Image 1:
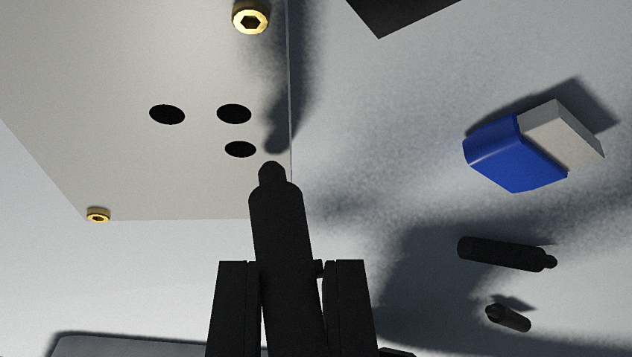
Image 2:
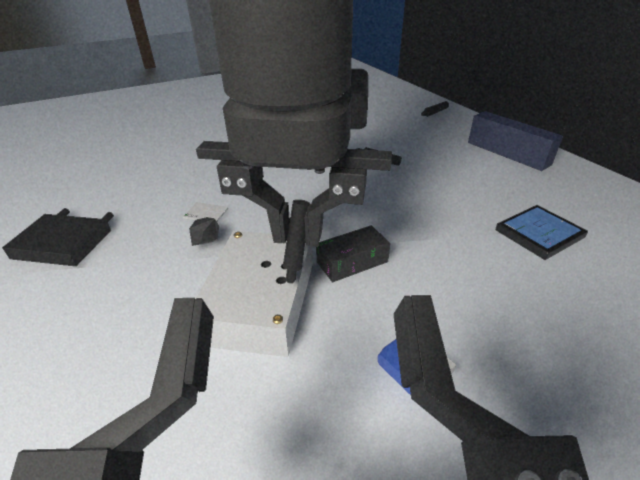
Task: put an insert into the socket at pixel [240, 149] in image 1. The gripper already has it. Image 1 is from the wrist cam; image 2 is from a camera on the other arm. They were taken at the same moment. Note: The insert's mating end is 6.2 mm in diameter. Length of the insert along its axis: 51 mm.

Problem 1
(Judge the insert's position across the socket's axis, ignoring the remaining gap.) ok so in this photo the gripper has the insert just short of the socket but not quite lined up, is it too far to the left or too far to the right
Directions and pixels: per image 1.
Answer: too far to the right
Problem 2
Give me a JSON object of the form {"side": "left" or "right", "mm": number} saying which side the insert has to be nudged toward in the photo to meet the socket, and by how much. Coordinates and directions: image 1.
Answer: {"side": "left", "mm": 7.0}
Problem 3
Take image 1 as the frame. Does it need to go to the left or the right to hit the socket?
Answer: left
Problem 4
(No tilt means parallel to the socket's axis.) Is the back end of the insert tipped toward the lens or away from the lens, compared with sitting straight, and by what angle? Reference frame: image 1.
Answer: Toward the lens, 18°
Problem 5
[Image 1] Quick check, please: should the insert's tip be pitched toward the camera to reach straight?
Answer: Yes
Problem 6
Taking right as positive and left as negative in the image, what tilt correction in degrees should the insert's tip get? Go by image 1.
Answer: 6°
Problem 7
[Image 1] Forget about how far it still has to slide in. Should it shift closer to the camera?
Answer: Yes
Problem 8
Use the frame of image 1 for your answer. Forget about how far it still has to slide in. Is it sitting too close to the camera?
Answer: No
